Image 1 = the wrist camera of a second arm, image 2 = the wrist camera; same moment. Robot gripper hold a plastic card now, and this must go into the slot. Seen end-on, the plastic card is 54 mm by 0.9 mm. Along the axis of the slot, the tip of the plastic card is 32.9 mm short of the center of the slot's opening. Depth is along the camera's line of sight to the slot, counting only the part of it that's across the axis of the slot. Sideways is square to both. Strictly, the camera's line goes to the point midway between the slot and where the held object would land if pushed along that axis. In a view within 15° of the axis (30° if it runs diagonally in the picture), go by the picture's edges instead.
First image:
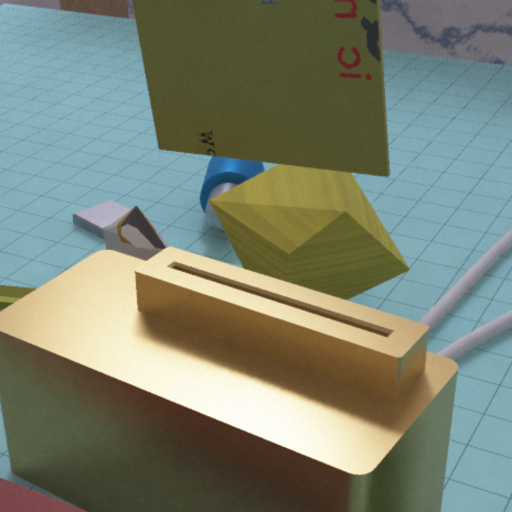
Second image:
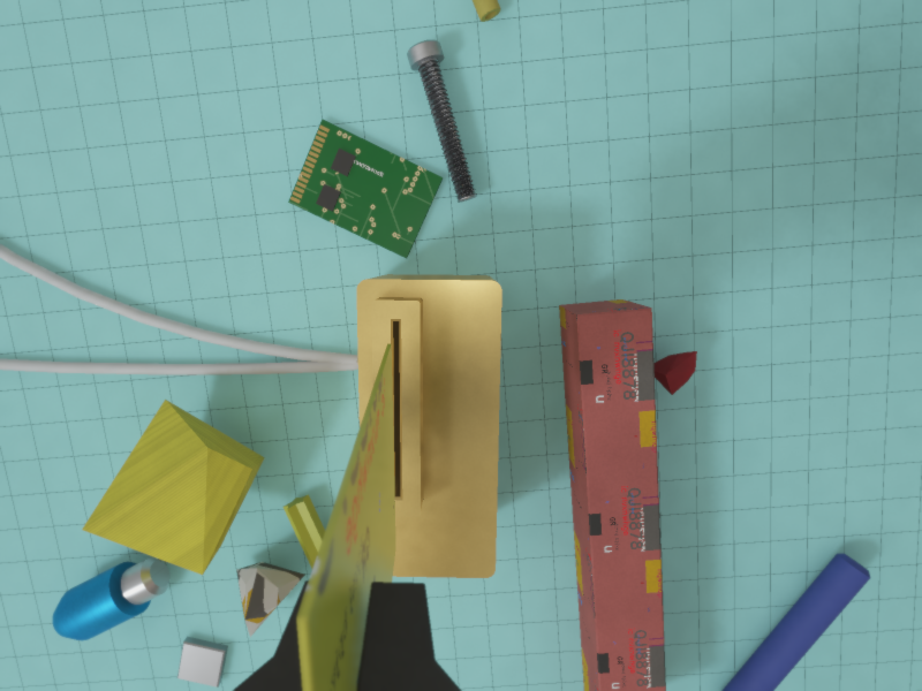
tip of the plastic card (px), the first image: (265, 161)
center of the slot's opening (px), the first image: (273, 296)
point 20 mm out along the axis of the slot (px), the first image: (273, 214)
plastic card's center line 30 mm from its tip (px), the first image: (247, 13)
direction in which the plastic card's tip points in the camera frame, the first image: [0.16, 0.86, 0.48]
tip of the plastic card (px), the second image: (392, 450)
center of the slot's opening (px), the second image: (396, 412)
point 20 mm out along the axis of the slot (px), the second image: (387, 433)
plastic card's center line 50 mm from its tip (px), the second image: (366, 593)
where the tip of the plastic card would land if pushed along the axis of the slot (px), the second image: (406, 413)
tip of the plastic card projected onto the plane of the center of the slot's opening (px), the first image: (265, 302)
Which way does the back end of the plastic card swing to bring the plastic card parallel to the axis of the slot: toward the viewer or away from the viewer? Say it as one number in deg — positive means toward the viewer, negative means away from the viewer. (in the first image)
0.7
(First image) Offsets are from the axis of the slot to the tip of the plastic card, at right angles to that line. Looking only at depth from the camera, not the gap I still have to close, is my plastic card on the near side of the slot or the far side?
It's on the near side.
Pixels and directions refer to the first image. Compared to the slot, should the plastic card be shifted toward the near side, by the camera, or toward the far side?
Toward the far side, 2.4 mm.
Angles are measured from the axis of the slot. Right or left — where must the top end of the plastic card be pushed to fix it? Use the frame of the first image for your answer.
It must be pushed to the right.
